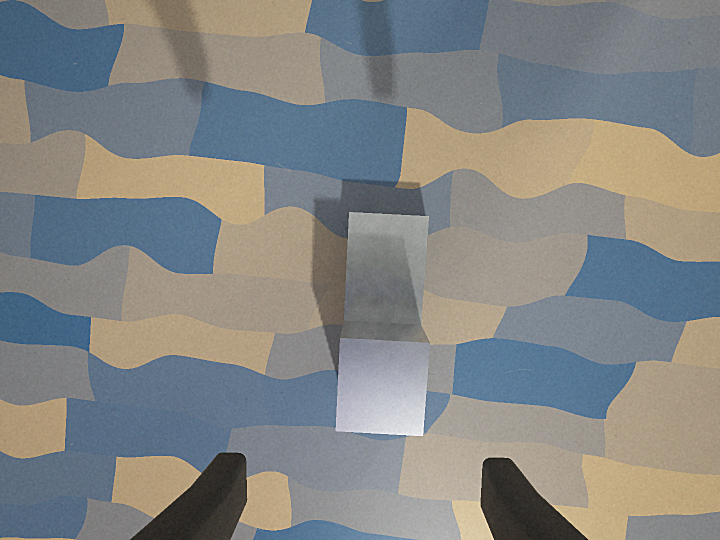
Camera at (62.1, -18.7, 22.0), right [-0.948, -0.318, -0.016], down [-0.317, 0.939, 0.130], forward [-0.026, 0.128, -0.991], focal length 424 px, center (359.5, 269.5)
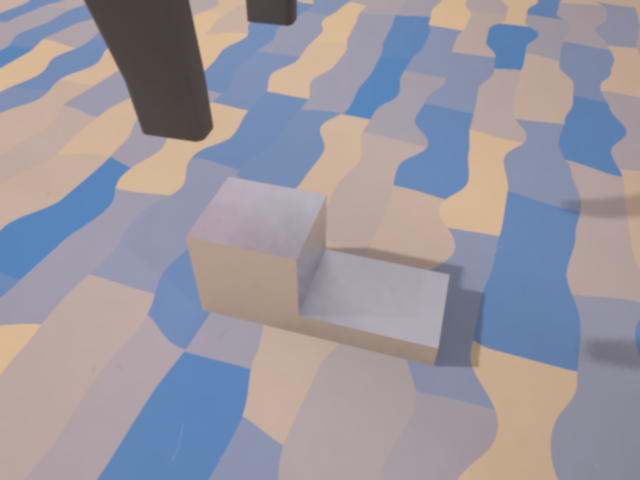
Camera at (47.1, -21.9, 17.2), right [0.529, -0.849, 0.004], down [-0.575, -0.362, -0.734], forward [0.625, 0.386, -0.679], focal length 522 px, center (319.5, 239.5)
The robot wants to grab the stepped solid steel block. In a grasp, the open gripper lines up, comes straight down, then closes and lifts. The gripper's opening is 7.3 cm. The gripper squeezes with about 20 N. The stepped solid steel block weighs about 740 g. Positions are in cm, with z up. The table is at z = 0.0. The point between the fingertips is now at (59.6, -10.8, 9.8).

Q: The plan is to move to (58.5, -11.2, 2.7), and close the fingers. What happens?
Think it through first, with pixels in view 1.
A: Open fingertips: (311, 386) and (464, 389)
Their height above the table: 2.7 cm
Way in: clear.
The fingers overlap it by 1.5 cm from their tips.
Width at the pads: 3.8 cm
Once gripped, the pads press on it head-on.
Weight: about 740 g
Center of mass: (381, 343), 1.9 cm horizontally from the middle of where it's gripped
The pads can hold that.
Answer: It's held firmly, and lifts cleanly.
